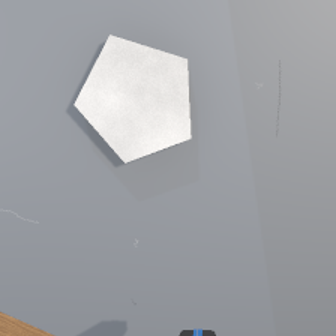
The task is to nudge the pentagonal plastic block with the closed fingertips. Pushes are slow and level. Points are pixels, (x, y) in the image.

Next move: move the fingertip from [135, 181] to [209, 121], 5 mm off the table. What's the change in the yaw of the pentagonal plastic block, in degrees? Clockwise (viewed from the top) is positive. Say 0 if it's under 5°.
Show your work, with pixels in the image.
In the image, it goes mostly right.
The center of mass is at [139, 101].
The push's line passes below the center of mass.
Pushing right, below the center of mass, turns it counterclockwise.
Answer: -14
